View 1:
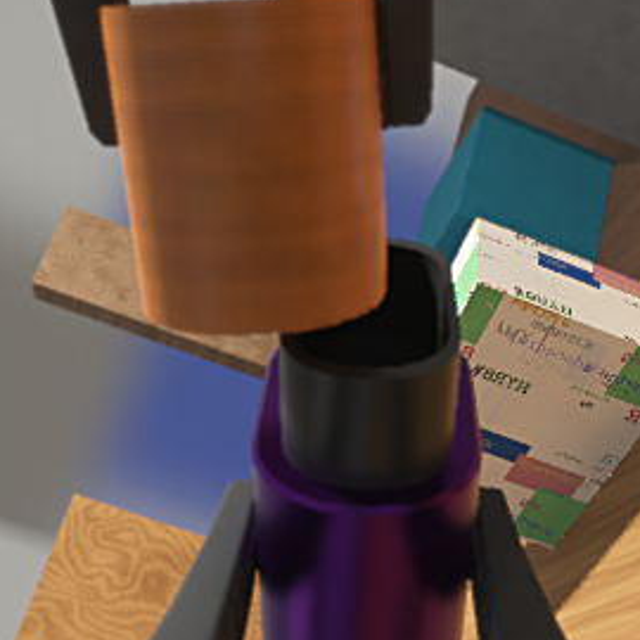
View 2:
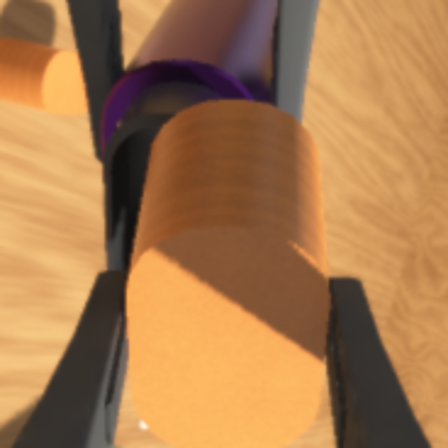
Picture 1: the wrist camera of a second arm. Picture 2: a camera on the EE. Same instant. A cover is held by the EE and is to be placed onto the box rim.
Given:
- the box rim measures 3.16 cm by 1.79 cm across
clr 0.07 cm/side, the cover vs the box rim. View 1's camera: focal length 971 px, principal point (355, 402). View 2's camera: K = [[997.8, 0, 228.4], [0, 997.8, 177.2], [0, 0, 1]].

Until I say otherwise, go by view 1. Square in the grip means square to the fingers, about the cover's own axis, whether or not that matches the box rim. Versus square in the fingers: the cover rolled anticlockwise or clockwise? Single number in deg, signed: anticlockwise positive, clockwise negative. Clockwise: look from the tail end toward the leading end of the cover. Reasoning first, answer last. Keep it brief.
Across its leading end, its midline runs from (166, 283) to (385, 274)
Square in the fingers, that would run from (166, 283) to (385, 274)
So it's rolled about 0°
Answer: 0

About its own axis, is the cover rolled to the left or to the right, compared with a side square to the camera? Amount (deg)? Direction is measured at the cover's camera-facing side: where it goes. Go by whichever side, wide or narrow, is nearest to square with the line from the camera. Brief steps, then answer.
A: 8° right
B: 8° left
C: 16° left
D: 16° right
Across its leading end, its midline runs from (166, 283) to (385, 274)
Square to the camera, that would run from (163, 287) to (385, 270)
So it's rolled about 8° to the left
Answer: B

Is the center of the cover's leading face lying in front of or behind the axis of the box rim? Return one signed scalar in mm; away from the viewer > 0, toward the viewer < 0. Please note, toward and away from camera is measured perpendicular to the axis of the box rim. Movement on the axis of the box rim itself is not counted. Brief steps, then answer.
View 1: leading end at (275, 278), box rim at (371, 298)
View 2: leading end at (233, 213), box rim at (167, 219)
Let g be the gap along the axis, d the offset away from view 1's camera, and s the offset to the right in view 1
s ≈ -9.8 mm
In view 1 it looks 1.7 mm out along the axis: 0.89 g + 0.46 d + 0.02 s = 1.7
In view 2 it looks -3.8 mm out along the axis: 0.47 g + 0.82 d + 0.32 s = -3.8
Solving: g = 3.6 mm, d = -2.9 mm
Answer: -2.9

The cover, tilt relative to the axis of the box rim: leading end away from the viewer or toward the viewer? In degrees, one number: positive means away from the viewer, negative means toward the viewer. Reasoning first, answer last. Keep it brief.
If it were straight, the cover would be seen about 64° from end-on
It's seen about 75° from end-on
Its tail end leans 75 - 64 = 11° away from the viewer, so its leading end points toward the viewer
Answer: -11

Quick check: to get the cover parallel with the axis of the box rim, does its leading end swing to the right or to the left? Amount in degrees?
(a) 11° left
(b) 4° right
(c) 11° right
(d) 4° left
d

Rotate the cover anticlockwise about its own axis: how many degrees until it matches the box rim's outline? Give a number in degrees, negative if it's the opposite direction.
1
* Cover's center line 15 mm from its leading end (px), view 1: (261, 123)
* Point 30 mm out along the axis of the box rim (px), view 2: (123, 338)
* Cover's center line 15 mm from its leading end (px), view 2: (229, 288)
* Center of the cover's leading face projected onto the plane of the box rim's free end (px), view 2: (236, 202)
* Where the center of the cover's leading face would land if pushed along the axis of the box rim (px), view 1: (276, 311)
